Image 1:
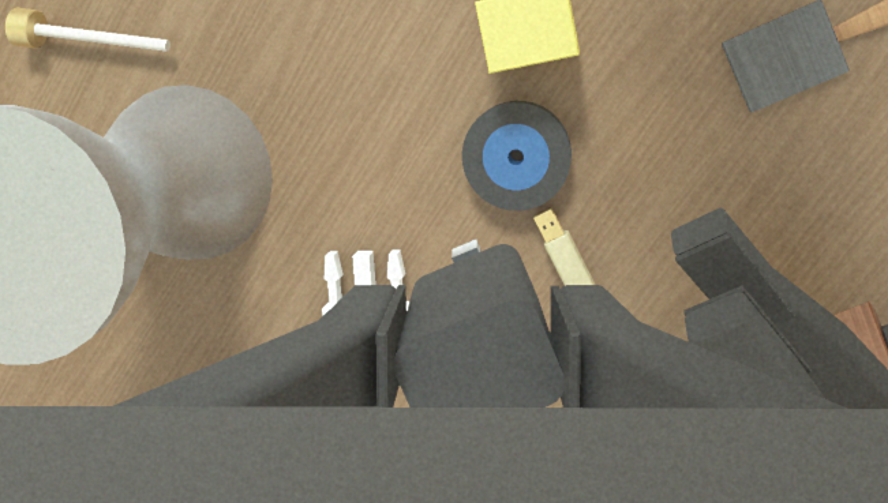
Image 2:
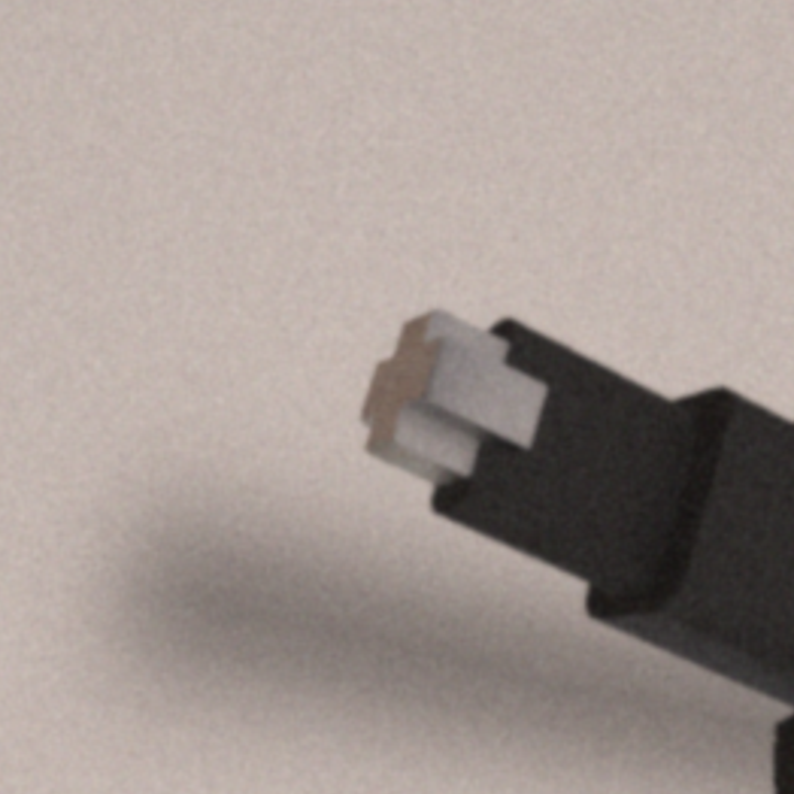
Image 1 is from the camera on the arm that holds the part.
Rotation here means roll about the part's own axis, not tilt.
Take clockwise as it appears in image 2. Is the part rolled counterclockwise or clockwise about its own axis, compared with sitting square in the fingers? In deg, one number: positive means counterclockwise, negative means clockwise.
-23.1
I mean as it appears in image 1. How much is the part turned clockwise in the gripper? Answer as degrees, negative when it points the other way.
-23.1
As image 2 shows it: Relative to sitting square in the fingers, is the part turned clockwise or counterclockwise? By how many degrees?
Clockwise, 23.1°
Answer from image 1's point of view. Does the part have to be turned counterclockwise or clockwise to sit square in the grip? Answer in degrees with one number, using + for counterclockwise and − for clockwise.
-23.1
